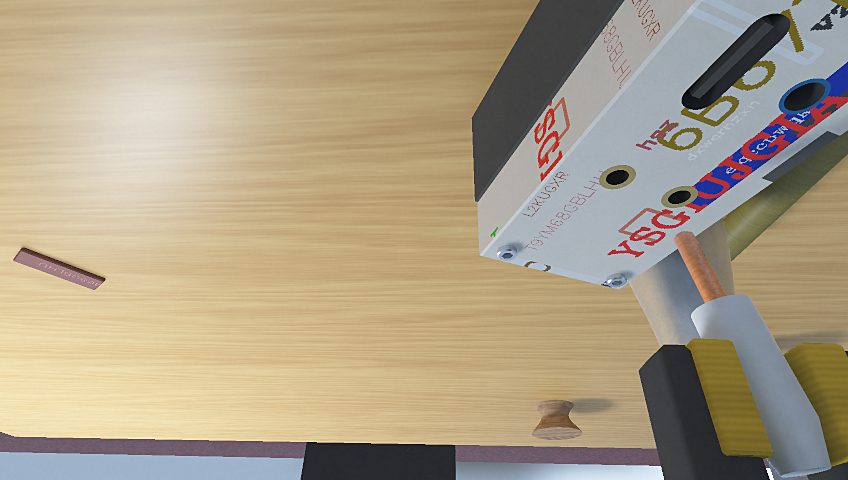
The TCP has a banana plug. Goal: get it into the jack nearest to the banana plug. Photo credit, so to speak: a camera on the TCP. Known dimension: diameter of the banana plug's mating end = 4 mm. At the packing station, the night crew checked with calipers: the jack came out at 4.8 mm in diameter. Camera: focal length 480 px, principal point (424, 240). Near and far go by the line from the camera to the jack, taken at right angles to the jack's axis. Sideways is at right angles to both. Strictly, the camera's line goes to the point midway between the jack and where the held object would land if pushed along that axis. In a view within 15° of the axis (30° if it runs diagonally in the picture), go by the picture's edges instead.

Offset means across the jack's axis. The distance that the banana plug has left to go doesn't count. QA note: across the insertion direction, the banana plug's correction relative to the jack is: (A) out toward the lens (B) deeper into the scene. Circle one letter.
B
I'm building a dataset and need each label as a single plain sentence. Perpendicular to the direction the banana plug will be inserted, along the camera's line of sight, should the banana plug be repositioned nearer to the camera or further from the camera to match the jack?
It should be repositioned further from the camera.
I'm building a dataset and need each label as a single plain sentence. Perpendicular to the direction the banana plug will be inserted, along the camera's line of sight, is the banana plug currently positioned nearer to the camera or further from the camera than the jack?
It is positioned nearer to the camera.
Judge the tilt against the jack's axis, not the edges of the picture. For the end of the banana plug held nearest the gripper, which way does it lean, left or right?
right
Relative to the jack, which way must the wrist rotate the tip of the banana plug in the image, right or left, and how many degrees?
Right, 6 degrees
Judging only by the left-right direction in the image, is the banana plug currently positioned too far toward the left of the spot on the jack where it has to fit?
Yes
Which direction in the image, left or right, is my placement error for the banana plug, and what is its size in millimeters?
Left, 2.0 mm
